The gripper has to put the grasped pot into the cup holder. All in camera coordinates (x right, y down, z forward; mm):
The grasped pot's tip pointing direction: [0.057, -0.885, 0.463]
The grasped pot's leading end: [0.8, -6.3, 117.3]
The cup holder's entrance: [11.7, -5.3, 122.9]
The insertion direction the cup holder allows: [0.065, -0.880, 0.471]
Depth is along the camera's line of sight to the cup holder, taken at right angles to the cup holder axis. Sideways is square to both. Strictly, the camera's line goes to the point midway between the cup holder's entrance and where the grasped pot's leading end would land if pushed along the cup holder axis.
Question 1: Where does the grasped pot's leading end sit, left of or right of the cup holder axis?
left

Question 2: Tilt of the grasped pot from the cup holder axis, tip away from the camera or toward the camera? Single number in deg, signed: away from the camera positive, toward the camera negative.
-1

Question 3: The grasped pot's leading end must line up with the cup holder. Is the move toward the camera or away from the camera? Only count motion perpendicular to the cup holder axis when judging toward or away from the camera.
away
